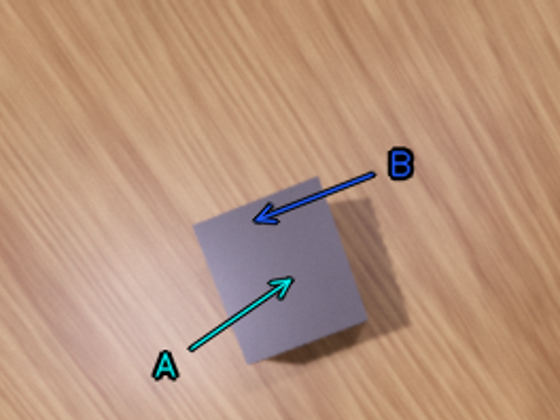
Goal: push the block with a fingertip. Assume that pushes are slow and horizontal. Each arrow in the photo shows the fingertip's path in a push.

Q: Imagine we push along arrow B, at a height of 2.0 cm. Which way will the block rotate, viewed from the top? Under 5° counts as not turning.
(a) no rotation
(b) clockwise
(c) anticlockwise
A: c
